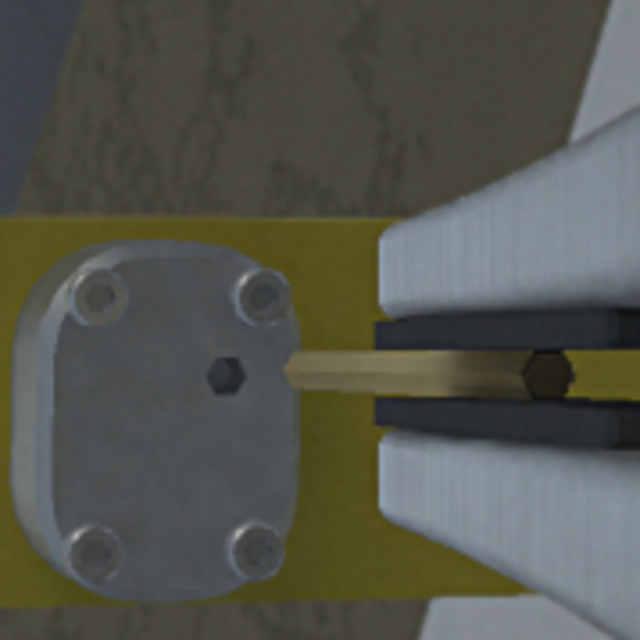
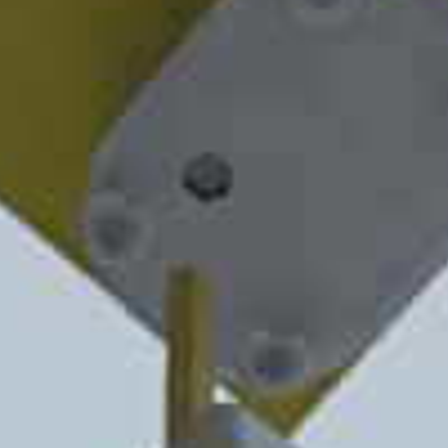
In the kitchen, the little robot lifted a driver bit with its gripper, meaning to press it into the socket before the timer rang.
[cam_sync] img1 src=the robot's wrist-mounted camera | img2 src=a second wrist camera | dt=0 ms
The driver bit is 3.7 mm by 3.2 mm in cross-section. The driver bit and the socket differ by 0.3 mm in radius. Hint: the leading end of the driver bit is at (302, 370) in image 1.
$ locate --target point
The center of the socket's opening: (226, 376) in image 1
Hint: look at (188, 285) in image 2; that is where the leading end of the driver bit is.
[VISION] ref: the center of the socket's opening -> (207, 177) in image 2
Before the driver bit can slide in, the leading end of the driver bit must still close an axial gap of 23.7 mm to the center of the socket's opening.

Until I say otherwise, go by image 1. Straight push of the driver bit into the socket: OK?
No. Swing the driver bit's rear end 3° toward the bottom of the picture and 9° further from the camera, pivoting on its tip. Move the driver bit 2.1 mm toward the bottom of the picture and 2.4 mm further from the camera. Then guide it straight in.

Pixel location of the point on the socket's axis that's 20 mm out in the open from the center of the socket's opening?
(305, 395)

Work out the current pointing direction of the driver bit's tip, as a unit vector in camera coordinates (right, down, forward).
[0.00, 0.00, 1.00]

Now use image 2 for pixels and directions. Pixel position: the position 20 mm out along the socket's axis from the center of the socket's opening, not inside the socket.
(194, 231)

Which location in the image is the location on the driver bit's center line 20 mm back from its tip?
(190, 400)

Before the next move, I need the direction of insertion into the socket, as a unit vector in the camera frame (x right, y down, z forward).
[0.09, -0.31, 0.95]

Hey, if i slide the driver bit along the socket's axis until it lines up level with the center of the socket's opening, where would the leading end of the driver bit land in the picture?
(204, 215)

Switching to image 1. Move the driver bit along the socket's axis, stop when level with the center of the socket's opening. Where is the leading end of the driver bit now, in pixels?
(208, 350)

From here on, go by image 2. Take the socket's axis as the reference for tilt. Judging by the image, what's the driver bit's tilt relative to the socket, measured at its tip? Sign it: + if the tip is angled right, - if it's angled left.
-4°

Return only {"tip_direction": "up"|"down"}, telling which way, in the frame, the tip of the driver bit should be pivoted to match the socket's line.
{"tip_direction": "down"}

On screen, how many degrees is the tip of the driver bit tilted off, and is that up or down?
9°, up
